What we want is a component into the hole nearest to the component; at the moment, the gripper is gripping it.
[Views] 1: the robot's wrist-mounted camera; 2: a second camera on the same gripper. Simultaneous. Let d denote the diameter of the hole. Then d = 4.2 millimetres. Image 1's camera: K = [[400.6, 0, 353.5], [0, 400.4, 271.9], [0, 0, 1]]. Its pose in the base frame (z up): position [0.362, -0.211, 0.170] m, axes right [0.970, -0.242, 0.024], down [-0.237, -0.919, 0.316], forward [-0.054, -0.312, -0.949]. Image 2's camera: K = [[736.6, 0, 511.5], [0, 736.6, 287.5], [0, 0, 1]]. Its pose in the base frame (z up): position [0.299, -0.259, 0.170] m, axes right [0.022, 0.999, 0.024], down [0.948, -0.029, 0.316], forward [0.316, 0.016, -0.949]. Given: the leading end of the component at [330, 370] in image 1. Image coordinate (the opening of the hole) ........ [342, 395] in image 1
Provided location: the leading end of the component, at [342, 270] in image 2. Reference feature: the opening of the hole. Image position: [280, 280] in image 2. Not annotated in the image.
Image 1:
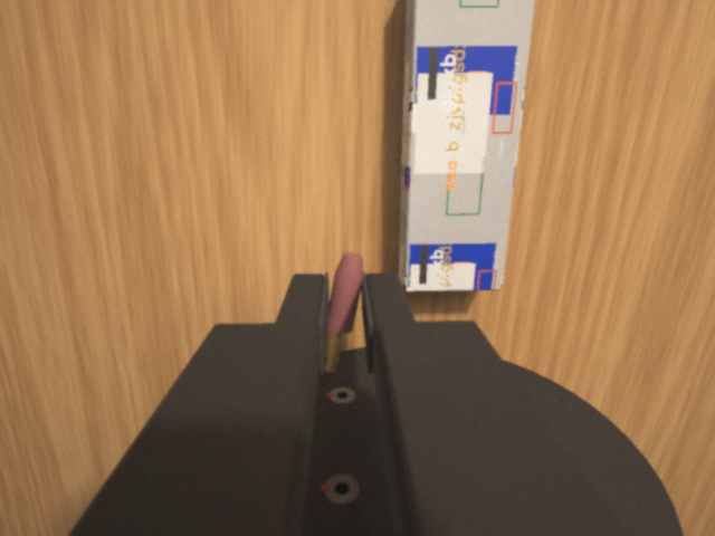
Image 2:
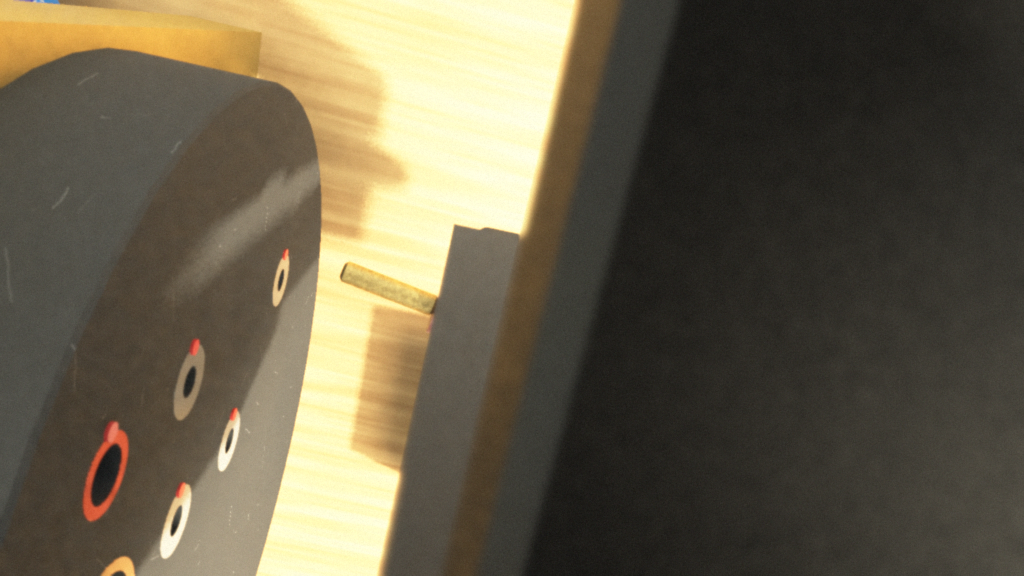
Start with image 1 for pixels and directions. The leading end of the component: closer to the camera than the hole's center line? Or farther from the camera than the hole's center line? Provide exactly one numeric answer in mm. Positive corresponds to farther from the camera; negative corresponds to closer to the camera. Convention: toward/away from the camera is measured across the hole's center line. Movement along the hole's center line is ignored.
0.3
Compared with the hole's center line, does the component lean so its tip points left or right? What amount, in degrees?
11 deg left
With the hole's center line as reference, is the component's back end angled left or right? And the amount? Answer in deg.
11 deg right
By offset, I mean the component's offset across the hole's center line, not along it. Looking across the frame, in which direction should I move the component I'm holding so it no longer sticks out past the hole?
To the right.
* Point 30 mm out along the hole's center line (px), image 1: [341, 322]
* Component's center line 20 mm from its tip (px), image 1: [340, 321]
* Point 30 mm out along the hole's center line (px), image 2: [444, 312]
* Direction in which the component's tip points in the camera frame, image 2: [-0.92, -0.37, -0.14]
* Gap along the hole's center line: 10.5 mm
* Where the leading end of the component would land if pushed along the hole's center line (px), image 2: [283, 258]
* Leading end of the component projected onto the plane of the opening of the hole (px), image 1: [331, 395]
